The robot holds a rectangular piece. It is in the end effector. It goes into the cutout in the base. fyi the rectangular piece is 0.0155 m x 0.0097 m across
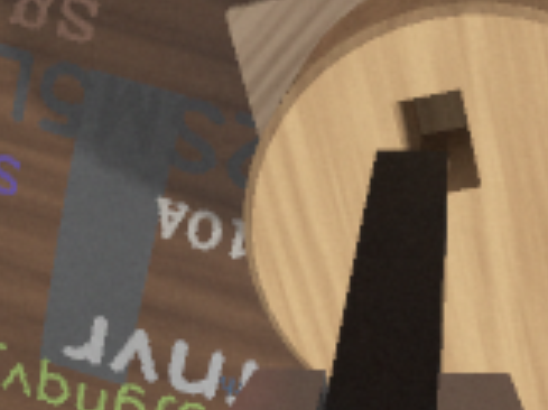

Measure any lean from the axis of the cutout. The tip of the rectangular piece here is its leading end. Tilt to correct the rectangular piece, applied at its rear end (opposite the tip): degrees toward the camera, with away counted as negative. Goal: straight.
3°
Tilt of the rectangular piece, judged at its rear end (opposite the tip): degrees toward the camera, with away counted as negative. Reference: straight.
-3°
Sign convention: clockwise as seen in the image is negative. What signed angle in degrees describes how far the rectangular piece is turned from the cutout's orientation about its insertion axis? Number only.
-13
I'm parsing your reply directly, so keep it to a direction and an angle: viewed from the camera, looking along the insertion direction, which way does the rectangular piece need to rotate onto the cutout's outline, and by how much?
counterclockwise 13°
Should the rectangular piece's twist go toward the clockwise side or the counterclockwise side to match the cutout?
counterclockwise
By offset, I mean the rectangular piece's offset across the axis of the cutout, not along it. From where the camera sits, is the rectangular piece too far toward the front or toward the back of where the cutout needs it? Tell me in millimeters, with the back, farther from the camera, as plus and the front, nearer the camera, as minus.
-2.8 mm
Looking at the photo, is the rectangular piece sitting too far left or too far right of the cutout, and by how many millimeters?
Too far left, 2.9 mm
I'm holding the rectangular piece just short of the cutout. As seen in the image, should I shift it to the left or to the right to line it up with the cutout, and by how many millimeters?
To the right, 2.9 mm
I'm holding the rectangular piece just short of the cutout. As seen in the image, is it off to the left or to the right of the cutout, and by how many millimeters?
To the left, 2.9 mm
